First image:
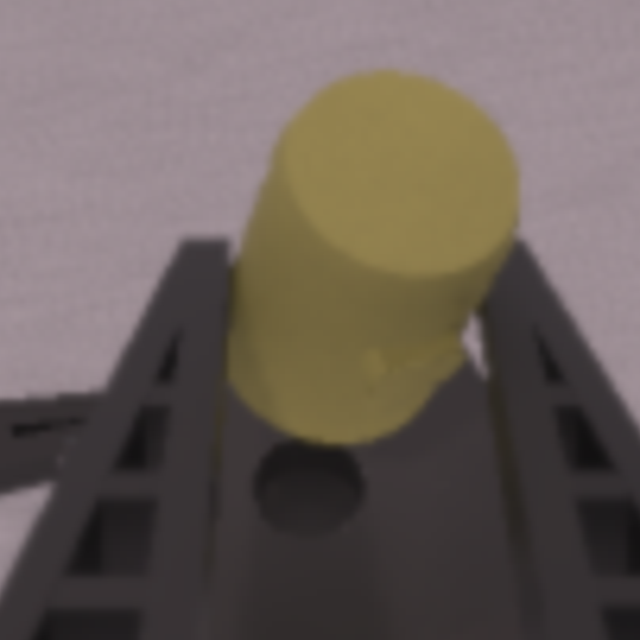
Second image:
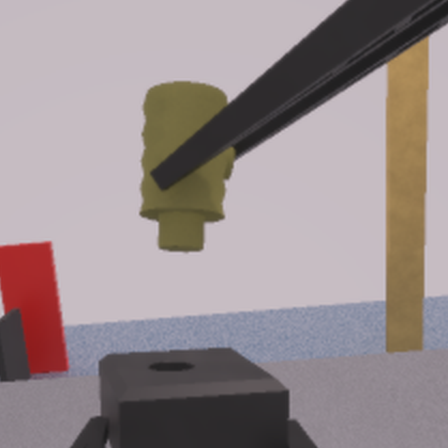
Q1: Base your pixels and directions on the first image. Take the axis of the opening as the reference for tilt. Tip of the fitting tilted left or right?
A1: Left

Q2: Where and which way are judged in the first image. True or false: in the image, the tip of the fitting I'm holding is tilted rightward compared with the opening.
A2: False

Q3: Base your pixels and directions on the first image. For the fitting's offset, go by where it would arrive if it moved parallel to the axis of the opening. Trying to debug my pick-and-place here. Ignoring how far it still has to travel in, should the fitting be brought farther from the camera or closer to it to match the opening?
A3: Farther
